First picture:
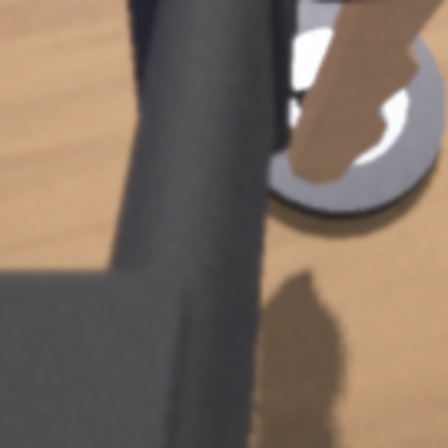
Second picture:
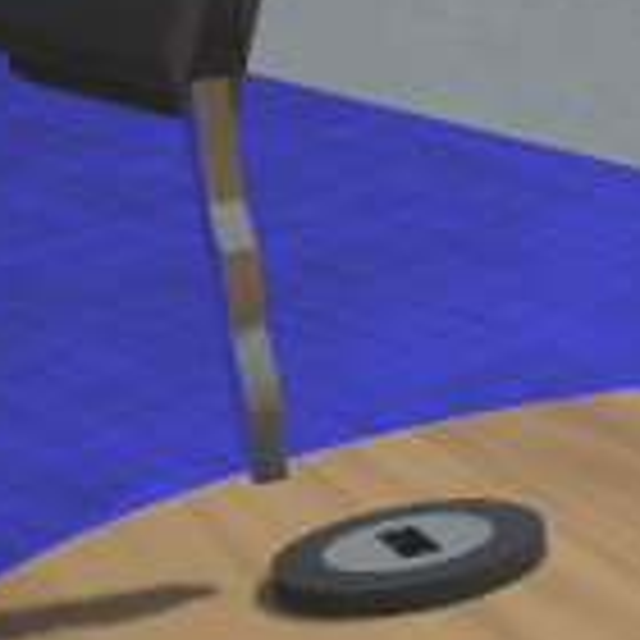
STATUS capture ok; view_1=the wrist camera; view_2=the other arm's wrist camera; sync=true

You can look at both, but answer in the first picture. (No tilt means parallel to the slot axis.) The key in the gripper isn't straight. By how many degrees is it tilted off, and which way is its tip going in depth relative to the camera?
2°, tip toward the camera
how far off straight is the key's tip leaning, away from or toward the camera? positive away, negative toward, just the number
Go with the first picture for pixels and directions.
-2°
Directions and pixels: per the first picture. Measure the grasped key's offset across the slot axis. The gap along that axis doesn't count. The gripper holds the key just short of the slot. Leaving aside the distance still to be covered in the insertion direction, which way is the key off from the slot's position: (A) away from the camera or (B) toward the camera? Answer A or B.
B
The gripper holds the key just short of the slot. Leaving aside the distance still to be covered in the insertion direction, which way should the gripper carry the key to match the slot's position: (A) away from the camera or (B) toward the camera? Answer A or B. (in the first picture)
A
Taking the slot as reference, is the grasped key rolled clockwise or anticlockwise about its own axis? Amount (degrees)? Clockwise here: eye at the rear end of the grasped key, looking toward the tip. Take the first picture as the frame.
clockwise, 2°
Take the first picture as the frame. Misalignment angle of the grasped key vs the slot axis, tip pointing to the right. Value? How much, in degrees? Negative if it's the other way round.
-3
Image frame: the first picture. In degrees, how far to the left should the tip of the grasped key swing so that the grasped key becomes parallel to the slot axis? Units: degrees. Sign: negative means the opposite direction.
-3
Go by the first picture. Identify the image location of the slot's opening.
(336, 95)
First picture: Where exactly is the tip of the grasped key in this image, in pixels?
(323, 168)
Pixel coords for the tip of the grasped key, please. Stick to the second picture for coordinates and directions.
(269, 478)
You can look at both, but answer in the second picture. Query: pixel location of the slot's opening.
(408, 542)
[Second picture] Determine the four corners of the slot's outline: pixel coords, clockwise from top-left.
(373, 535), (412, 525), (445, 549), (404, 560)
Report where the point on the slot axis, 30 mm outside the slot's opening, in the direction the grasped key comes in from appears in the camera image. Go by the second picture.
(346, 173)
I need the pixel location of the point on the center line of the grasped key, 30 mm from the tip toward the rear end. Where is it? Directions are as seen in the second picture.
(205, 103)
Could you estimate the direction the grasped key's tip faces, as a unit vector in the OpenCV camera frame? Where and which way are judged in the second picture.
[0.07, 0.95, 0.32]
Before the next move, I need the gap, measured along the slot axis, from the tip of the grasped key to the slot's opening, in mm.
6.5 mm
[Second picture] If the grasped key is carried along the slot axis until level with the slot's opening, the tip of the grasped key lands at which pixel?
(283, 555)
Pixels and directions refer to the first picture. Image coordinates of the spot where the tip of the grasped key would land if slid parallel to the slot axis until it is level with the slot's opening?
(314, 198)
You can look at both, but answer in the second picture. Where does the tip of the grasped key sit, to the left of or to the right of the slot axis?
left
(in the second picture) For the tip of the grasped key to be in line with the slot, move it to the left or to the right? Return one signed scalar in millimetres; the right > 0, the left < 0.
9.8
